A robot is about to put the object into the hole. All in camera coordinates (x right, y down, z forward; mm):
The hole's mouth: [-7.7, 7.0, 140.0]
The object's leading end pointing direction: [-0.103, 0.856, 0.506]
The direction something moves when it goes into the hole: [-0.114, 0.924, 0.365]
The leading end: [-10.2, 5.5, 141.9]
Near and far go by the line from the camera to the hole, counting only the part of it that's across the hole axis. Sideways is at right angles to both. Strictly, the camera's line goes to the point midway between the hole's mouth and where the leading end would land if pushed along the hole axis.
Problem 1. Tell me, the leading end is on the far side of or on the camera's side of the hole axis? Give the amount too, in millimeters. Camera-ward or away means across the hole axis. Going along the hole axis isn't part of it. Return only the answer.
far side, 2.3 mm
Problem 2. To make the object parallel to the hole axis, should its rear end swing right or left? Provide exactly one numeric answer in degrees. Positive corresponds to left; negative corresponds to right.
-1
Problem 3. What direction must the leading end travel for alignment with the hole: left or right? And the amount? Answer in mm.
right, 2.5 mm
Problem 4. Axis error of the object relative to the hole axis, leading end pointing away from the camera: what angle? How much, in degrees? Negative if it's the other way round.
9
